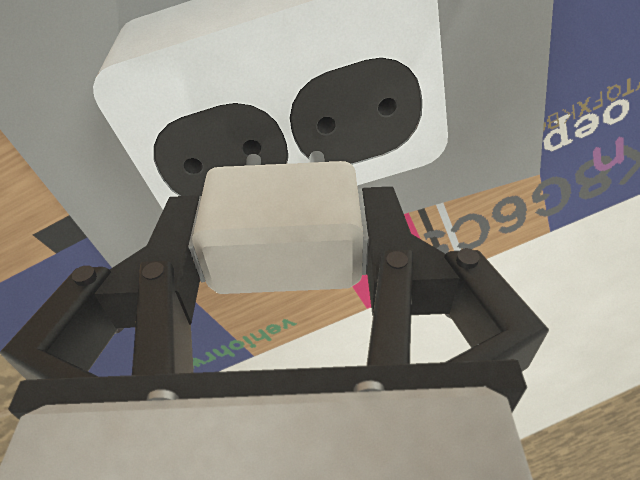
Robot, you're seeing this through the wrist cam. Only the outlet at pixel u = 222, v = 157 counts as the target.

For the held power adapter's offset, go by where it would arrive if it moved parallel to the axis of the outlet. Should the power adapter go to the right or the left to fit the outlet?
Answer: It should go to the left.
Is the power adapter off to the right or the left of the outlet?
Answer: It's off to the right.
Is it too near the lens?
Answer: Yes
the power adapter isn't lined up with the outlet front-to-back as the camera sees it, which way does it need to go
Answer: back, away from the camera
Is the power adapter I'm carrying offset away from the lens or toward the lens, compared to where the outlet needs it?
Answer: It's offset toward the lens.
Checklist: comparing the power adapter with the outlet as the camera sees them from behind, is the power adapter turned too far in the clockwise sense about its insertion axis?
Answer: Yes
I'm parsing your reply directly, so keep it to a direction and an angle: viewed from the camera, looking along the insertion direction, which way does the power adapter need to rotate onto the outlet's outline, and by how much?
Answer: counterclockwise 12°
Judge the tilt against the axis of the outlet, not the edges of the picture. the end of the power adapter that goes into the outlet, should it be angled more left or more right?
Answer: left
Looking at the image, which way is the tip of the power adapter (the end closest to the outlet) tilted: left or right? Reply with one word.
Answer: right
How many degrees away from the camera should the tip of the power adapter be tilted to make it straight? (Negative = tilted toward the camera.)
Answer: 5°
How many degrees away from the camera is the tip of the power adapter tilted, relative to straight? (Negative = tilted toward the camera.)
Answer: -5°
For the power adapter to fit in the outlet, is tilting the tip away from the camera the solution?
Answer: Yes
